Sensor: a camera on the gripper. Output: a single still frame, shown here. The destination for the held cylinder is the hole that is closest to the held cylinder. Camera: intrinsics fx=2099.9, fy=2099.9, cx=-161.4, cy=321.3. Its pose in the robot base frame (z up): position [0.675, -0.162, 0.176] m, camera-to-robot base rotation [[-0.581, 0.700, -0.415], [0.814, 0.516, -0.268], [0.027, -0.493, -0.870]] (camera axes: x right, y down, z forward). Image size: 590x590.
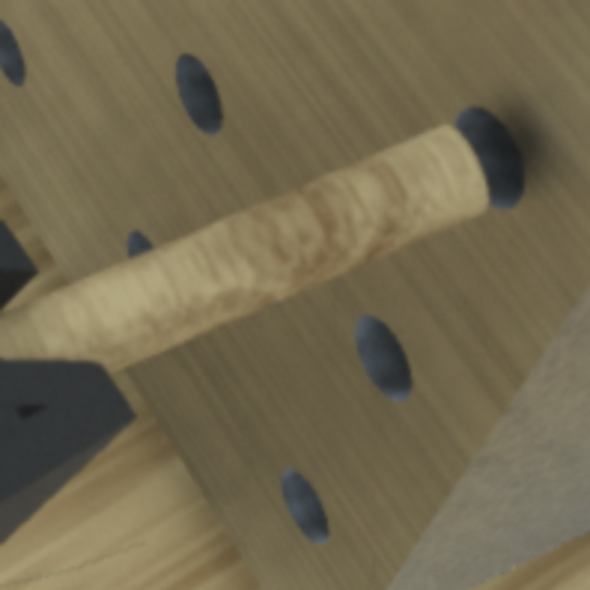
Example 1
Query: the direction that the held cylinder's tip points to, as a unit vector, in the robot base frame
[-0.83, 0.53, 0.16]
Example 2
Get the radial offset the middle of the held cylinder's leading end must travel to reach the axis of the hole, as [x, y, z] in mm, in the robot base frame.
[-0.1, -0.1, -0.4]
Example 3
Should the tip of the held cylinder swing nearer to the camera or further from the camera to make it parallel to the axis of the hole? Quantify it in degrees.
10 degrees further
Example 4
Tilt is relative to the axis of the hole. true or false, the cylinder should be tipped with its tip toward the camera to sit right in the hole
false
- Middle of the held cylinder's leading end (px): (462, 169)
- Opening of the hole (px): (488, 158)
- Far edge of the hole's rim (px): (461, 169)
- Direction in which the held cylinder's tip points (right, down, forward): [0.92, -0.39, 0.06]
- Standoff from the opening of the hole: 2.1 mm
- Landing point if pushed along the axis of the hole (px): (492, 156)
